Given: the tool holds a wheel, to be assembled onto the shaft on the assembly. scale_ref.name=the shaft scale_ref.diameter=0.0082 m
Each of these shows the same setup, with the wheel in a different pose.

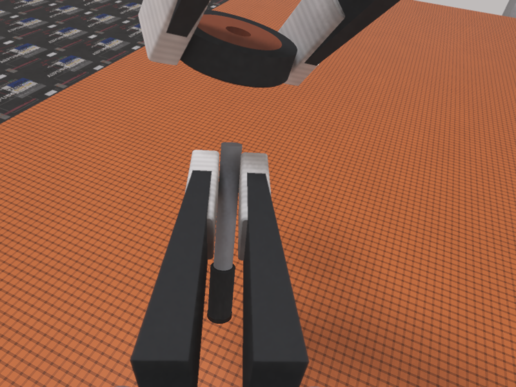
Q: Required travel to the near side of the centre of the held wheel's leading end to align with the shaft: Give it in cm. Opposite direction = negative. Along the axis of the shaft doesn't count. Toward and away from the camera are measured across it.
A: 0.4
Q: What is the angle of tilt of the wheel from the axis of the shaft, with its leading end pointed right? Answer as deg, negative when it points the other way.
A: -10
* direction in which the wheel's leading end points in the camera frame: [-0.27, 0.76, 0.59]

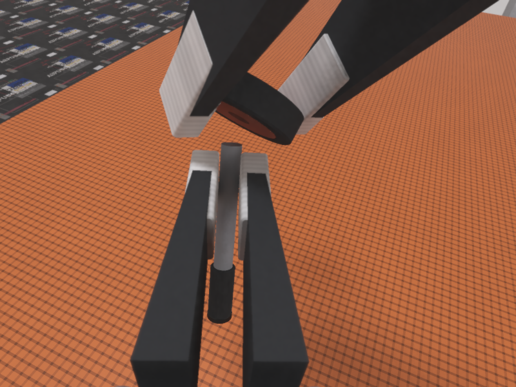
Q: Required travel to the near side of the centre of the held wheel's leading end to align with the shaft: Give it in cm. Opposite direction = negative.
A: 0.0
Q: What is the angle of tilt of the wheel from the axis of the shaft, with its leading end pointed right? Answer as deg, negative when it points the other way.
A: -24
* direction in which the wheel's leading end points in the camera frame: [-0.48, 0.88, 0.00]

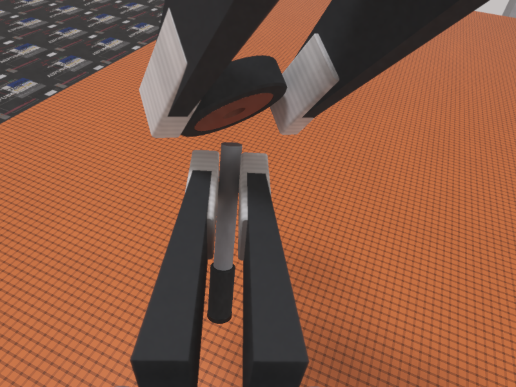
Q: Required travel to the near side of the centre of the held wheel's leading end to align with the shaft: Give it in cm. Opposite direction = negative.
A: 0.0
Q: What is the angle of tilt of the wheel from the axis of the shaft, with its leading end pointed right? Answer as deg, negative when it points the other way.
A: 27
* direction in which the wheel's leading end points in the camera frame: [0.39, 0.92, -0.01]
